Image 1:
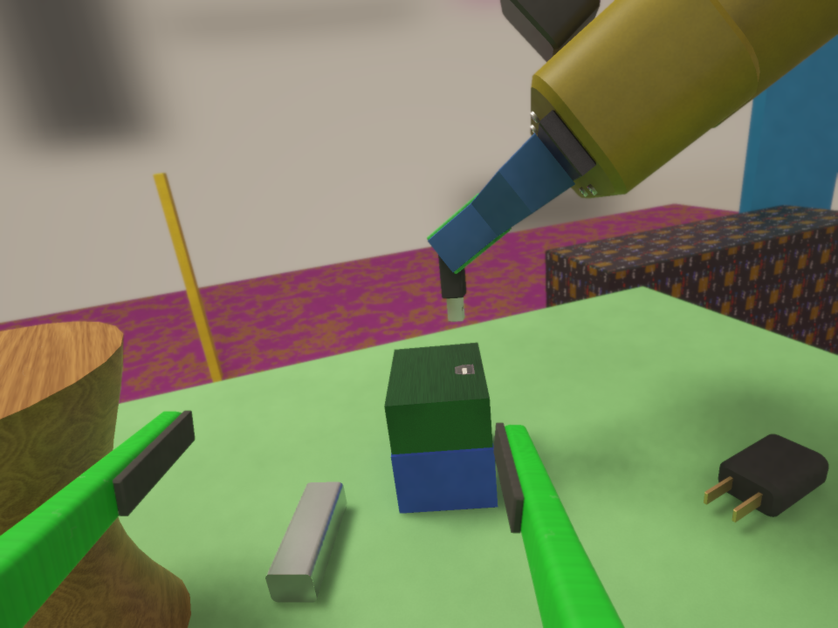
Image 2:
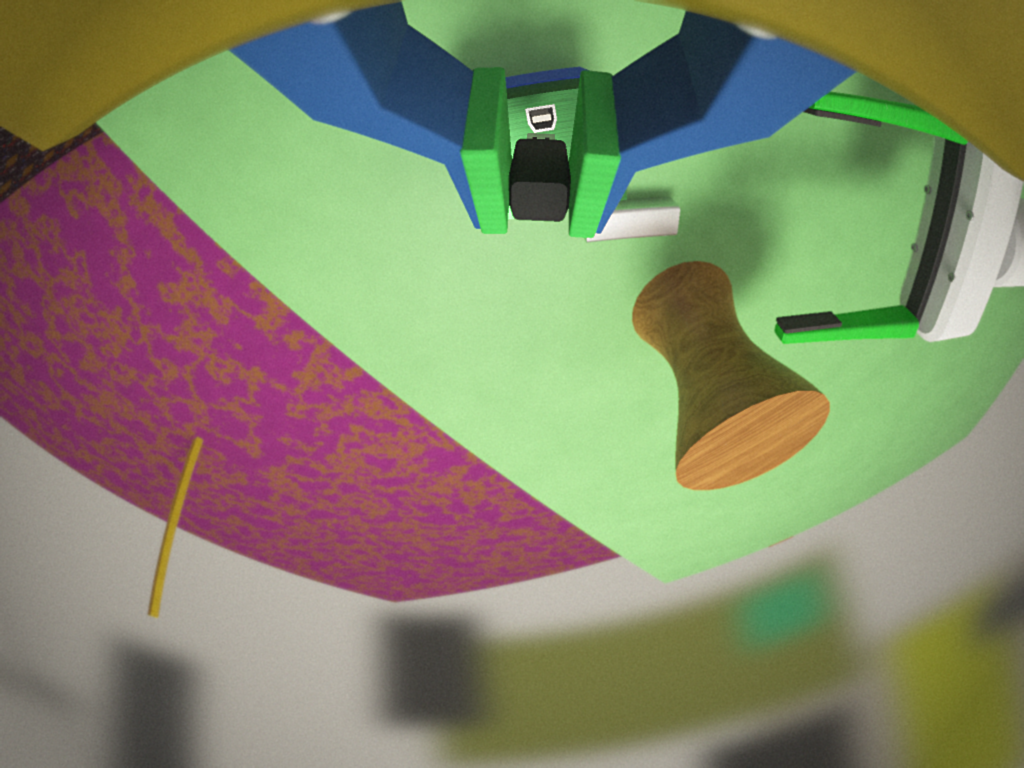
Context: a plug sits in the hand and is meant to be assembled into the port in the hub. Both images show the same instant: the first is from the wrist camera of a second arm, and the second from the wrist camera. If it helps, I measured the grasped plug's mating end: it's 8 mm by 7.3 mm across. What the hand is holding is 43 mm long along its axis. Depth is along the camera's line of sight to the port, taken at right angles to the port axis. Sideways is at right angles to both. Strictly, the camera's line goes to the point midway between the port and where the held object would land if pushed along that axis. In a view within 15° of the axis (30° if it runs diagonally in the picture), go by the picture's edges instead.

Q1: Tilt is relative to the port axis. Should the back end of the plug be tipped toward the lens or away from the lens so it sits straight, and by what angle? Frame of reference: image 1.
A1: Toward the lens, 9°
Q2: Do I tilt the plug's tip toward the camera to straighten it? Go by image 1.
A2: No.
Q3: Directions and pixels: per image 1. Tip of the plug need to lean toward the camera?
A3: No
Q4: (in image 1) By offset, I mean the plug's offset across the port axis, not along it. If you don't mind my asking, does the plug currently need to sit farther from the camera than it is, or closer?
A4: closer
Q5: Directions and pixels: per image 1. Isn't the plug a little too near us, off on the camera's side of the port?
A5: No
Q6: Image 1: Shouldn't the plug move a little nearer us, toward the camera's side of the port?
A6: Yes
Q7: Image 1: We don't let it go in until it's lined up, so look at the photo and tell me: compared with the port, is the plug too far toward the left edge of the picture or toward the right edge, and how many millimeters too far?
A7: Toward the left edge, 2 mm
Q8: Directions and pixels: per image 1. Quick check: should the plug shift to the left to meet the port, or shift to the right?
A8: It should shift to the right.
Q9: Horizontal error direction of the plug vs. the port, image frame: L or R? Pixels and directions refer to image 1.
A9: L
